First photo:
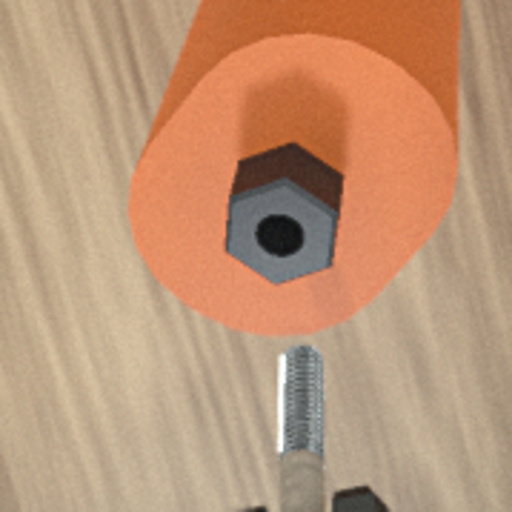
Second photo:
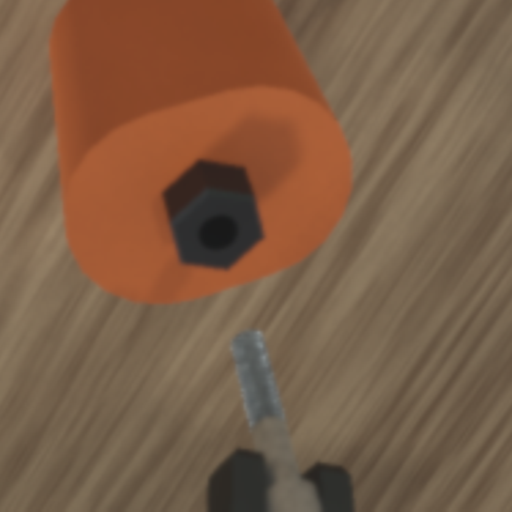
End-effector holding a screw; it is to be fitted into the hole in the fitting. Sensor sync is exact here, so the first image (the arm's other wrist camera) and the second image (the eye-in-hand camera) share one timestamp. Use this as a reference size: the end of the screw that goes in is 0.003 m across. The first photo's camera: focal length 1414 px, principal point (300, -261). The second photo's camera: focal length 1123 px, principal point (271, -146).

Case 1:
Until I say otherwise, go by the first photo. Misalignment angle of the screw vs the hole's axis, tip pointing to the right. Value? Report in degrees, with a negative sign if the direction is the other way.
-7

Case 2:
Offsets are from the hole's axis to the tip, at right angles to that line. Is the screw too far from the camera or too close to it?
Too far from the camera, by 1.7 mm.

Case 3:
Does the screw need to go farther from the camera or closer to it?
Closer to the camera, by 1.7 mm.

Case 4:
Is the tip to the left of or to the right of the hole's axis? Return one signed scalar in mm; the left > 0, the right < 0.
-3.2

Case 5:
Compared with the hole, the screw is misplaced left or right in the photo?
Right

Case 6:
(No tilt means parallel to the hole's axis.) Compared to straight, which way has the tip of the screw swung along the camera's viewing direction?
Toward the camera

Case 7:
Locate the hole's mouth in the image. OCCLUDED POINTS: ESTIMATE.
(280, 235)

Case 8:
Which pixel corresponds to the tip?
(302, 358)

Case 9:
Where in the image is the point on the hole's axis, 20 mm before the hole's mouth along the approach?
(240, 432)

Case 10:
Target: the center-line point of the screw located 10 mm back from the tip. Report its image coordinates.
(302, 484)

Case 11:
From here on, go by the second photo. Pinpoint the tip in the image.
(247, 340)

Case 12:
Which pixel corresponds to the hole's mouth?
(218, 232)

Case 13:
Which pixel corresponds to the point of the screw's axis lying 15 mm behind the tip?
(287, 503)

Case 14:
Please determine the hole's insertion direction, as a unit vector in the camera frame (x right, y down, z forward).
[-0.22, -0.30, 0.93]

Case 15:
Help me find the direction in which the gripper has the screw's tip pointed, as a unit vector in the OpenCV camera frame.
[-0.22, -0.45, 0.87]

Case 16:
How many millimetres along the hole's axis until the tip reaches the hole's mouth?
10.5 mm

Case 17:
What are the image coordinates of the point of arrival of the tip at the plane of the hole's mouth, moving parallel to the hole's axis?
(224, 263)

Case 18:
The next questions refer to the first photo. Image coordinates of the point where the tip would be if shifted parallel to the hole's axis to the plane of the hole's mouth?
(317, 262)
